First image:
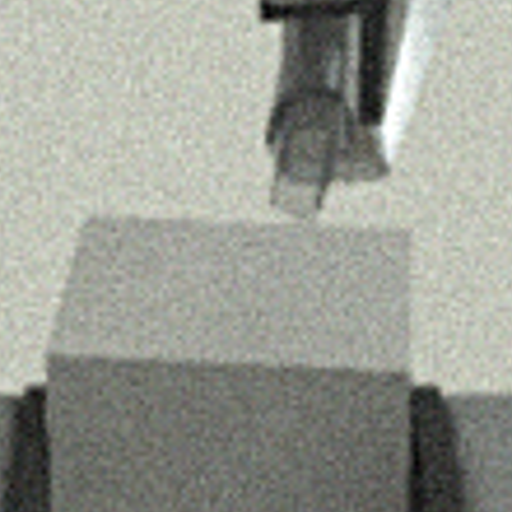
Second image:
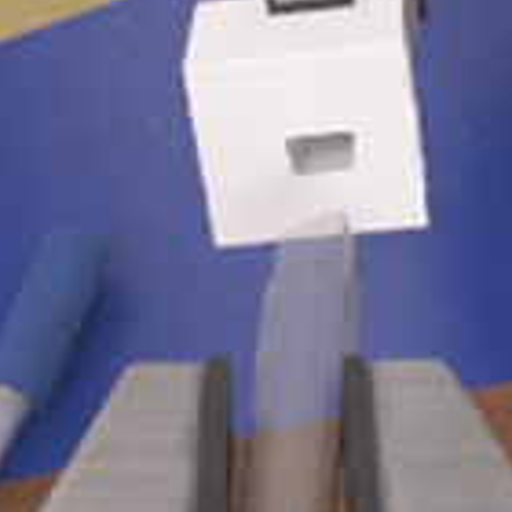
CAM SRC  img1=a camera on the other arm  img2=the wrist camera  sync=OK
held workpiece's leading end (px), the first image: [303, 185]
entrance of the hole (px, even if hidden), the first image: [234, 349]
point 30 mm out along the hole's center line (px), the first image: [266, 133]
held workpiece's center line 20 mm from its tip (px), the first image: [317, 75]
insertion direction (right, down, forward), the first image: [-0.08, 0.31, -0.95]
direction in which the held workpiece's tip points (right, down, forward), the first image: [-0.09, 0.27, -0.96]
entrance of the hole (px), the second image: [321, 154]
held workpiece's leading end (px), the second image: [319, 235]
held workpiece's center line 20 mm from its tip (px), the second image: [303, 370]
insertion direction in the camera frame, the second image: [0.05, -0.33, 0.94]
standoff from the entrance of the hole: 21.0 mm
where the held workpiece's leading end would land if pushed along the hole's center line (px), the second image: [323, 124]
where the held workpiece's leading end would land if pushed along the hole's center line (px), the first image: [286, 343]
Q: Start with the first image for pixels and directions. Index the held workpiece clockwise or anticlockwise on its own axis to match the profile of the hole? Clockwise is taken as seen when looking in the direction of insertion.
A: clockwise
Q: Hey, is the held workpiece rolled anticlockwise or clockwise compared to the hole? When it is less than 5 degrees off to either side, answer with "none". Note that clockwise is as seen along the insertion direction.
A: anticlockwise
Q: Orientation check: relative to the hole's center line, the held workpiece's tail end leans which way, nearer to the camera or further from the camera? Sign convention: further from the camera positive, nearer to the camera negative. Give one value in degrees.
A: 2
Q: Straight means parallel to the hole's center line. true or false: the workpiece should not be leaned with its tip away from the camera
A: false
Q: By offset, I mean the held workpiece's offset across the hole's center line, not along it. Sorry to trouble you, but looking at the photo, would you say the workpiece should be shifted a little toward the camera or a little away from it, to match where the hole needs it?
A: away
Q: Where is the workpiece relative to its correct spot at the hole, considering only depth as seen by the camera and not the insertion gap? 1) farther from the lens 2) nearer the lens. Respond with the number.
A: 2
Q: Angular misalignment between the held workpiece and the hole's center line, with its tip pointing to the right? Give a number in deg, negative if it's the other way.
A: -1
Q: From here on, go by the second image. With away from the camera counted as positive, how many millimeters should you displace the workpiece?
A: 3.4 mm
